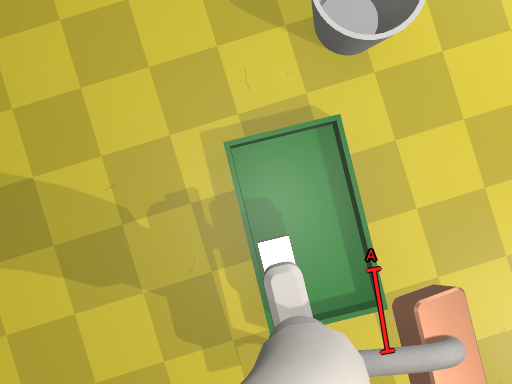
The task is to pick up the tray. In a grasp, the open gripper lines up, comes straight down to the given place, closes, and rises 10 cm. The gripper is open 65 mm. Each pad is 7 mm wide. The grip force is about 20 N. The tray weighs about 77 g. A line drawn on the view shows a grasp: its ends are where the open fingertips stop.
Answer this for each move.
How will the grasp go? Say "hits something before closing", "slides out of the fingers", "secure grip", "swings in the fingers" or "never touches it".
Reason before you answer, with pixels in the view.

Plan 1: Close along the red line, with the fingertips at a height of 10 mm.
Open fingertips: (373, 269) and (387, 351)
Way in: a finger hits the tray at (374, 271).
Answer: hits something before closing
